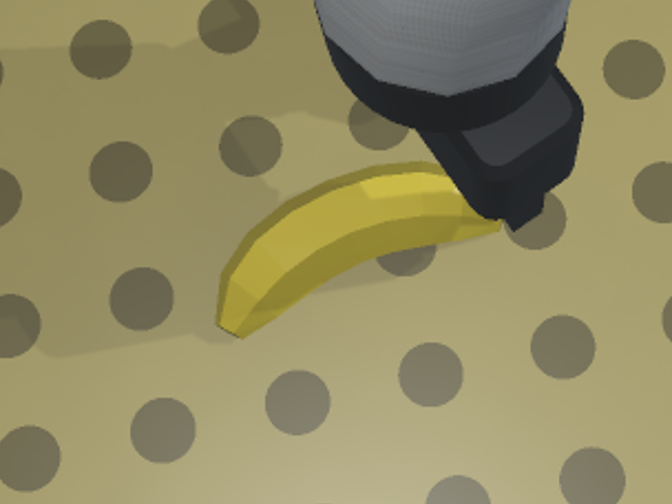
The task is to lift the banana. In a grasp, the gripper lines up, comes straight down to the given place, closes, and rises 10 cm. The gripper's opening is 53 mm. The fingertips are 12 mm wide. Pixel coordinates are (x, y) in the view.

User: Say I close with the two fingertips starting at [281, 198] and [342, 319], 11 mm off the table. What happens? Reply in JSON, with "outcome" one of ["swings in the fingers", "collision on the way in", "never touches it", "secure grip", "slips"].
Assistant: {"outcome": "secure grip"}
